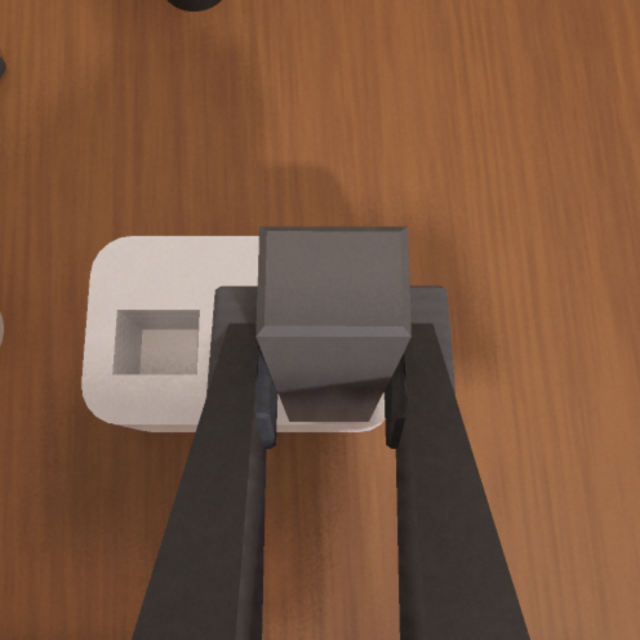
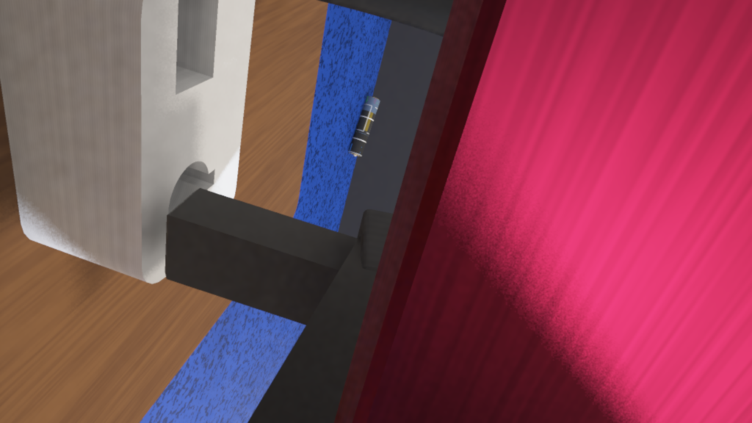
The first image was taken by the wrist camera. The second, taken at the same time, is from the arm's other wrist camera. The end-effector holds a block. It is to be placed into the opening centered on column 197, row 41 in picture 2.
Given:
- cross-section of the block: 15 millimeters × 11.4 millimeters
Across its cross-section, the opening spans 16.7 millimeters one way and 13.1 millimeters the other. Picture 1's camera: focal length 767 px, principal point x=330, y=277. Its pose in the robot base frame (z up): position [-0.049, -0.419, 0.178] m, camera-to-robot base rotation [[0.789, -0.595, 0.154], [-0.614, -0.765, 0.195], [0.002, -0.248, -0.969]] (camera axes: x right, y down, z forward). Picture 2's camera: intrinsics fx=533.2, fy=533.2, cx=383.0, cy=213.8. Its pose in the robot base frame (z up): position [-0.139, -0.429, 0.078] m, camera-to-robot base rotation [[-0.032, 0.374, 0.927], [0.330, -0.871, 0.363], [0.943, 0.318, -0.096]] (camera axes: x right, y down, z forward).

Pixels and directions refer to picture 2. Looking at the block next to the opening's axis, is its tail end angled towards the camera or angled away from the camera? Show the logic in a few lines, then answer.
Leading end at x=179, y=231
30 mm back along its center line: x=323, y=278
If it were straight, that would be at x=321, y=281
The difference has a component of 1.6 px away from the camera
At about 1.22 px/mm, that's 1.6 / 1.22 = 1.3 mm
Its tail end leans asin(1.3 / 30) = 2° that way, so its leading end points towards the camera
Answer: away
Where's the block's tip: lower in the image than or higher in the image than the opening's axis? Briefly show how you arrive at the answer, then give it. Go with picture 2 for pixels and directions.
Leading end at x=179, y=231, opening at x=197, y=41
Gap along the axis ≈ 4.1 mm
Pushed straight in, it lands at x=160, y=224
Its miss has a component of 185.2 px down in the image
Scale that way ≈ 5.29 px/mm
Offset = 185.2 / 5.29 = 35.0 mm
Answer: lower
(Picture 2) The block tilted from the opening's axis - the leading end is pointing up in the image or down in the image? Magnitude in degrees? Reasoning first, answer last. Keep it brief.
Leading end at x=179, y=231
30 mm back along its center line: x=323, y=278
If it were straight, that would be at x=321, y=281
The difference has a component of 2.7 px up in the image
At about 5.19 px/mm, that's 2.7 / 5.19 = 0.5 mm
Its tail end leans asin(0.5 / 30) = 1° that way, so its leading end points down in the image
Answer: 1 deg down
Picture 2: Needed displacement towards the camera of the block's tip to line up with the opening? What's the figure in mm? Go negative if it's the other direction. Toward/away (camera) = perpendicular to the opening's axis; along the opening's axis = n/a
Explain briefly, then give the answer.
Picture 2: leading end at x=179, y=231, opening at x=197, y=41
Picture 1: leading end at x=329, y=392, opening at x=156, y=342
Let g be the gap along the axis, d the offset away from picture 2's camera, and s the offset downward in picture 2
s ≈ 35.0 mm
In picture 2 it looks 4.3 mm out along the axis: 0.88 g + 0.47 d - 0.09 s = 4.3
In picture 1 it looks -12.2 mm across the axis (down is positive): -0.99 d - 0.12 s = -12.2
Solving: g = 4.2 mm, d = 8.1 mm
Answer: 8.1
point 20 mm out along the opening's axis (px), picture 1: x=131, y=322
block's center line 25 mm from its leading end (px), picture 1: x=330, y=368
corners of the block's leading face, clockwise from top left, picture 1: x=294, y=366, x=363, y=367, x=364, y=417, x=293, y=417
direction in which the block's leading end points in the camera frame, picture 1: [-0.01, 0.29, 0.96]
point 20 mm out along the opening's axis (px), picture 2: x=300, y=74
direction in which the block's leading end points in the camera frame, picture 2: [-0.95, -0.30, 0.05]
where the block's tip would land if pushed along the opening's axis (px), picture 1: x=329, y=394
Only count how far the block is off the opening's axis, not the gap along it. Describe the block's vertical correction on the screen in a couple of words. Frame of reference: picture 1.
Move it up
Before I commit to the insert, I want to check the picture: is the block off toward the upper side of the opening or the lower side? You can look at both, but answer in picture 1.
It's off toward the lower side in the picture.
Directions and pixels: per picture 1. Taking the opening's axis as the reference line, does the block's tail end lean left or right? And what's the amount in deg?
0 deg
